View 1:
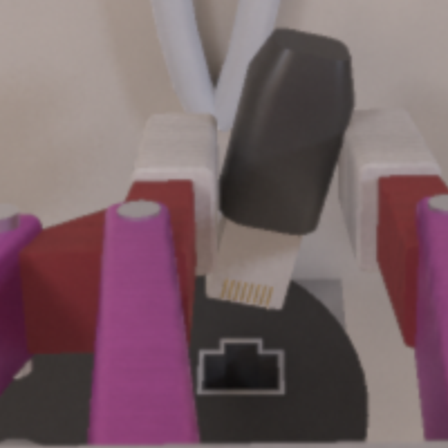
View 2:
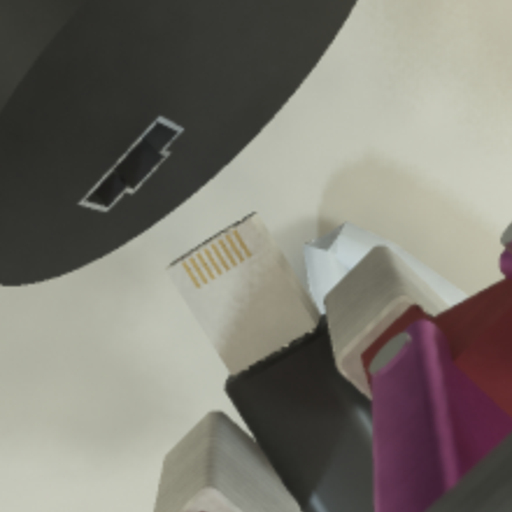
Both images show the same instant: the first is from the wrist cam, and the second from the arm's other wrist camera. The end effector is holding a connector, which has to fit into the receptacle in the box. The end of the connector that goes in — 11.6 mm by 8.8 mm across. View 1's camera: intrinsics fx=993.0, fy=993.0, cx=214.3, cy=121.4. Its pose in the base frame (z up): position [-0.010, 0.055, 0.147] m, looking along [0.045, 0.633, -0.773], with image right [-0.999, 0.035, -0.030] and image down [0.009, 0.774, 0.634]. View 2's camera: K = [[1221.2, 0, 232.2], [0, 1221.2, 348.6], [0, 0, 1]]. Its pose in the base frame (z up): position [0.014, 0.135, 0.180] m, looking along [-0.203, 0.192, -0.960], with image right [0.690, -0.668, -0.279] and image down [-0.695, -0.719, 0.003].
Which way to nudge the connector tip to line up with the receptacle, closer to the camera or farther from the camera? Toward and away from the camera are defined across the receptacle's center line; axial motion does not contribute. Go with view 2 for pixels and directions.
Closer
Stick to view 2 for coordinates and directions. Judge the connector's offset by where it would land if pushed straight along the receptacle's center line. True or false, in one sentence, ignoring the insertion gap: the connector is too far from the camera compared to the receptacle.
True, it is too far from the camera.
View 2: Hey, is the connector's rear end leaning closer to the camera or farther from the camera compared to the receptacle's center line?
Farther
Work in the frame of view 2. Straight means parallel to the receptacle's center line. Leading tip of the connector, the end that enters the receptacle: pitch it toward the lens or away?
Away
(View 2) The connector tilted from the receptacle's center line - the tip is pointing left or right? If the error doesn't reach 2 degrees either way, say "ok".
Right
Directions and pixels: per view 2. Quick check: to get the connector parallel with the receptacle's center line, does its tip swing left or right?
Left
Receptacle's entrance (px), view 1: [241, 372]
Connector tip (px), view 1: [242, 291]
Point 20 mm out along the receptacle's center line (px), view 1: [238, 286]
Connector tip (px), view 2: [210, 238]
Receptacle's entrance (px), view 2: [131, 165]
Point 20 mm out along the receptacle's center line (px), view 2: [251, 291]
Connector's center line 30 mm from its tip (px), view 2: [344, 452]
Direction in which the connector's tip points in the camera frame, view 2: [-0.53, -0.84, -0.11]
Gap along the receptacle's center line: 10.5 mm
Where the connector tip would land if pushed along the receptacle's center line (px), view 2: [151, 176]
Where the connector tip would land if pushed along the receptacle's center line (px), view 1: [243, 335]
